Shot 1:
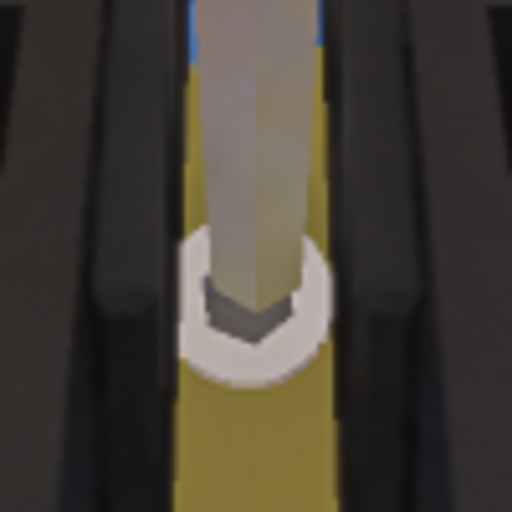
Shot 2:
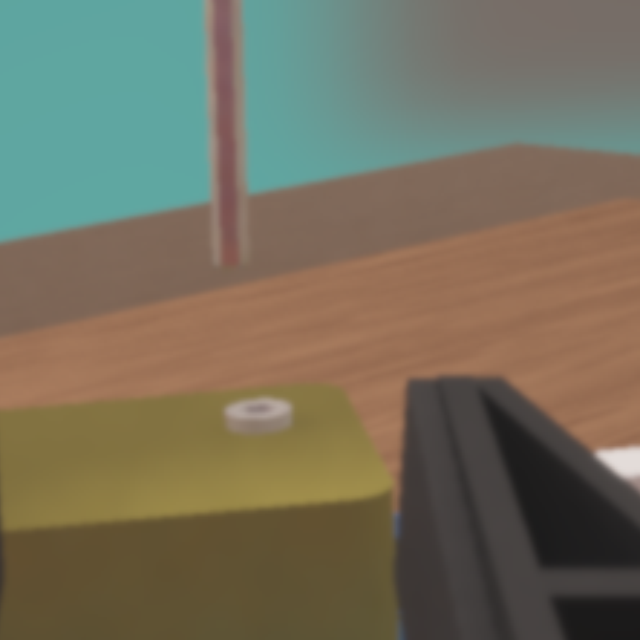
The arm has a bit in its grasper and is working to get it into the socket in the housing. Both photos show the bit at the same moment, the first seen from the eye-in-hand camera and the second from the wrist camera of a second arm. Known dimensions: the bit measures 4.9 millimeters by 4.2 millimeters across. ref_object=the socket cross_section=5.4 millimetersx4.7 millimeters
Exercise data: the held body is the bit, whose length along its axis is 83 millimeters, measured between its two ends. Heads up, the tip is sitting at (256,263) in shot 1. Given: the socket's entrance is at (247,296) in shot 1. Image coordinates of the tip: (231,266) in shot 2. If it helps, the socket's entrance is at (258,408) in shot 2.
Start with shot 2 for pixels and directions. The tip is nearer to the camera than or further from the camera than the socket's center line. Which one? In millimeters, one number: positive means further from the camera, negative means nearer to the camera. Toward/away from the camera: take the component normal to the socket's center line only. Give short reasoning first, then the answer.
Tip at (231,266), socket at (258,408)
Gap along the axis ≈ 20.4 mm
Pushed straight in, it lands at (241,410)
Its miss has a component of 0.6 px nearer to the camera
Scale that way ≈ 2.0 px/mm
Offset = 0.6 / 2.0 = 0.3 mm
So: -0.3

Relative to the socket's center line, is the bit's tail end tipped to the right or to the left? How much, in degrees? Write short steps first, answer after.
Tip at (231,266)
30 mm back along its center line: (224,38)
If it were straight, that would be at (215,39)
The difference has a component of 8.7 px to the right
At about 7.69 px/mm, that's 8.7 / 7.69 = 1.1 mm
Its tail end leans asin(1.1 / 30) = 2° that way, so its tip points to the left
So: Right, 2 degrees
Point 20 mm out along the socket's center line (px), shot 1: (246,217)
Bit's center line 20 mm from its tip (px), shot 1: (256,148)
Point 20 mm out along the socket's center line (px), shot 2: (248,267)
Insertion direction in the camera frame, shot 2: [0.07, 0.95, 0.31]
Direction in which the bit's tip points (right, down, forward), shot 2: [0.04, 0.95, 0.31]
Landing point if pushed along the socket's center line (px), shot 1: (256,339)
